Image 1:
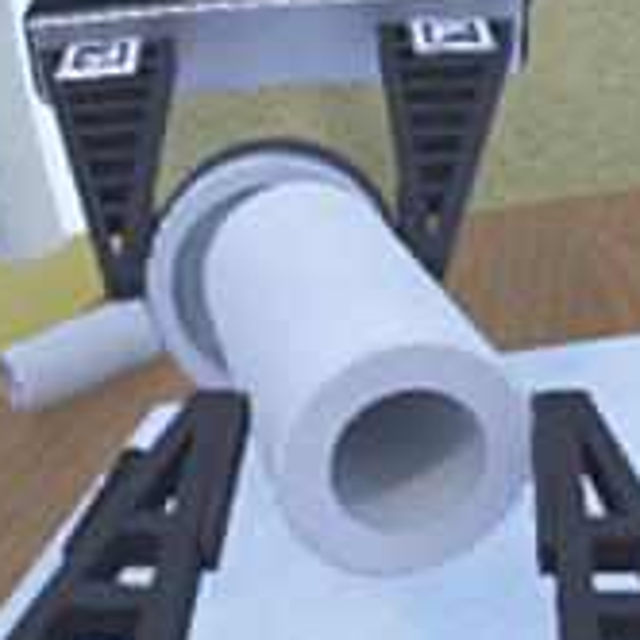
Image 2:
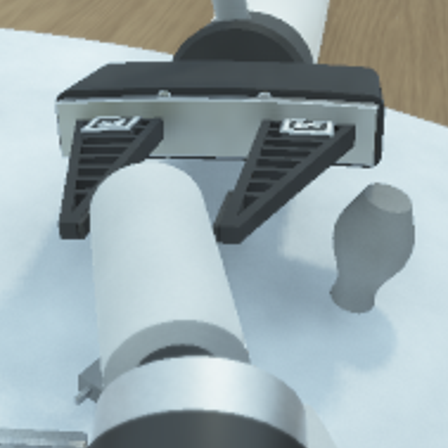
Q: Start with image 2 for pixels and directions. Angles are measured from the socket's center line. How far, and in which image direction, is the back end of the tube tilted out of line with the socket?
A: 10° to the left

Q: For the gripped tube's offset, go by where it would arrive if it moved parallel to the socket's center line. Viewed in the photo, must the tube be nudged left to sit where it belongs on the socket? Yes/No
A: No

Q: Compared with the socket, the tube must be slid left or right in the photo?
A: Right

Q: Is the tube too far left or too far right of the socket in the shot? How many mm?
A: Left, 4.6 mm

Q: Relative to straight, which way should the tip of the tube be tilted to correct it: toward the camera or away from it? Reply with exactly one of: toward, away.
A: away

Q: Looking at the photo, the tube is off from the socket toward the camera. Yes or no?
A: Yes

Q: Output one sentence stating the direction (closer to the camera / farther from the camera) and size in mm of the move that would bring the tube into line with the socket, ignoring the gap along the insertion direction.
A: Move it 2.5 mm farther from the camera.
